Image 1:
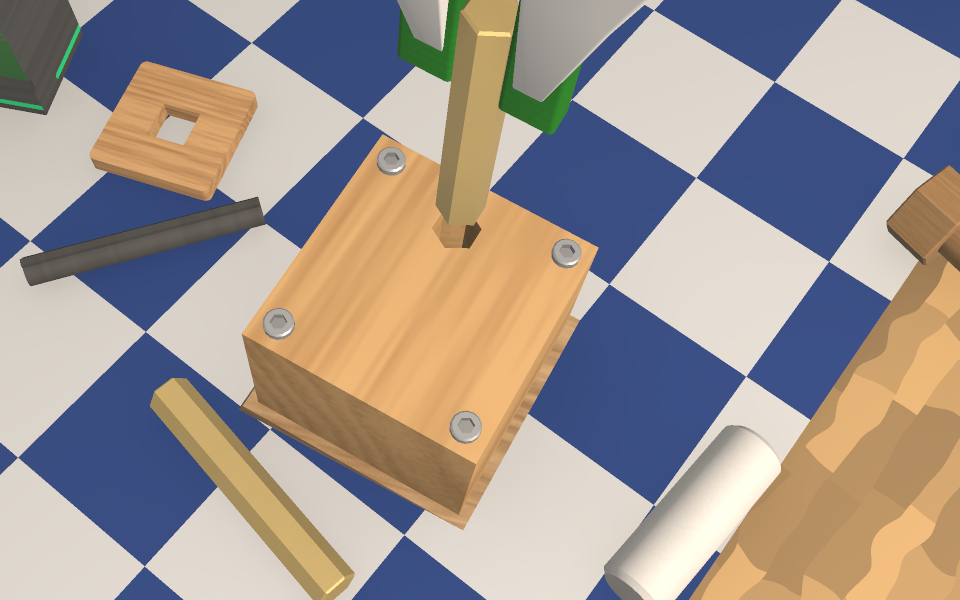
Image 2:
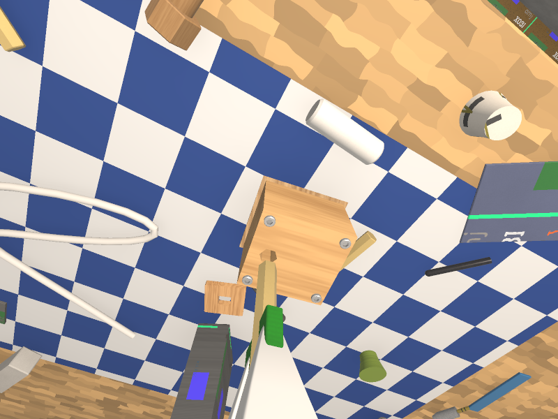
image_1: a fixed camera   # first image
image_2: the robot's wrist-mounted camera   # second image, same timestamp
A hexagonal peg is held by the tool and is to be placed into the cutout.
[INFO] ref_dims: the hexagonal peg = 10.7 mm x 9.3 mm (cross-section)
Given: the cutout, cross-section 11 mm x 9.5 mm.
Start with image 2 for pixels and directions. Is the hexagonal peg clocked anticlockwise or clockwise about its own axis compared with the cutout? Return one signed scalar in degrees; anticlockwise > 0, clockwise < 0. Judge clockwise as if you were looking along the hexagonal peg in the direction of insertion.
0
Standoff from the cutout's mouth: 10.1 mm
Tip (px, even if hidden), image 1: [460, 206]
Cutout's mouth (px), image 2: [268, 256]
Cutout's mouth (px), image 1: [456, 228]
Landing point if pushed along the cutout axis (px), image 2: [268, 256]
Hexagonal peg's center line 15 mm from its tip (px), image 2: [266, 285]
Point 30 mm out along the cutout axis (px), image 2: [266, 291]
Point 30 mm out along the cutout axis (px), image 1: [469, 157]
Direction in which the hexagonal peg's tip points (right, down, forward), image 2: [0.00, -0.46, 0.89]
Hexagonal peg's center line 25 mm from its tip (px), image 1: [471, 143]
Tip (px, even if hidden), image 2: [267, 267]
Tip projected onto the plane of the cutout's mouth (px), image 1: [456, 228]
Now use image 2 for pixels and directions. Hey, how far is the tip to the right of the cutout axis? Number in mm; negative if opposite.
0.1
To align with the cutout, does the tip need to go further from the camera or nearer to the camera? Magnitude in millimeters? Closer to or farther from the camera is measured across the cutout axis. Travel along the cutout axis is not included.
0.0 mm
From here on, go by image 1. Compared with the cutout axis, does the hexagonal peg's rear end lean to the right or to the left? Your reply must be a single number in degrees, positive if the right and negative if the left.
0
